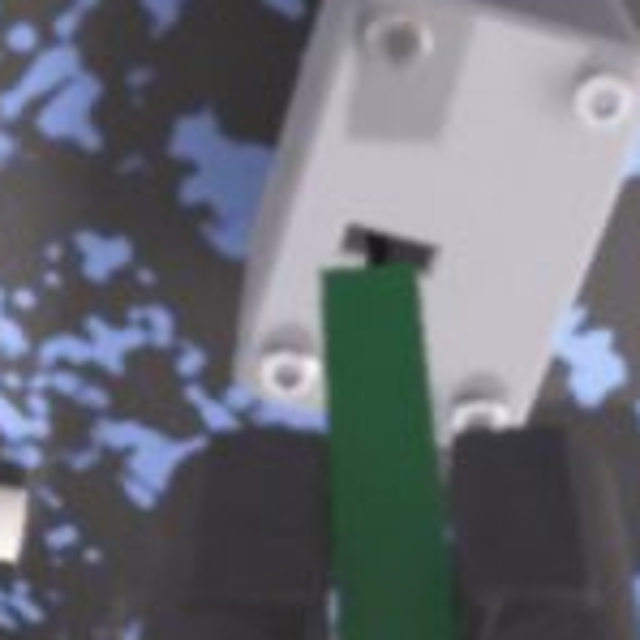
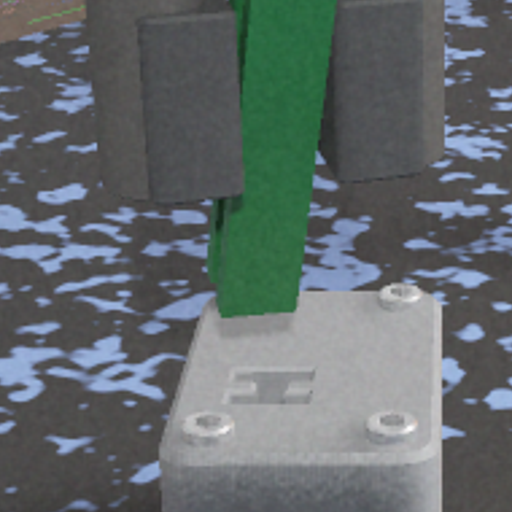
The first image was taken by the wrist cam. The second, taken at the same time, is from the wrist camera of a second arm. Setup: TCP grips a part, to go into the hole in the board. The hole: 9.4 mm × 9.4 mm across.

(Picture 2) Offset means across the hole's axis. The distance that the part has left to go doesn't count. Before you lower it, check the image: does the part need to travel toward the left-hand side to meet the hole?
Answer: No
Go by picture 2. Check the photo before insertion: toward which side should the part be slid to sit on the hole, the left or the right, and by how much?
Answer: The right, 1.8 mm
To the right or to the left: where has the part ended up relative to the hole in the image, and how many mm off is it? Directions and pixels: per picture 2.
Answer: To the left, 1.8 mm
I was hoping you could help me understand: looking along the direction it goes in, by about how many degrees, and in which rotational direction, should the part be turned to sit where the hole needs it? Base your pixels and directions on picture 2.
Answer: 17.7° clockwise
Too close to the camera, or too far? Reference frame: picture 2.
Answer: Too far.
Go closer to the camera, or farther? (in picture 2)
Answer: Closer.
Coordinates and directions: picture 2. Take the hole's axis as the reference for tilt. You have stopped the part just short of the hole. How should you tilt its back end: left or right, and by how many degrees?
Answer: Left, 6.3°
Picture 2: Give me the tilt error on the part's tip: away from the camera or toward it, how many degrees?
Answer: Away from the camera, 19.7°
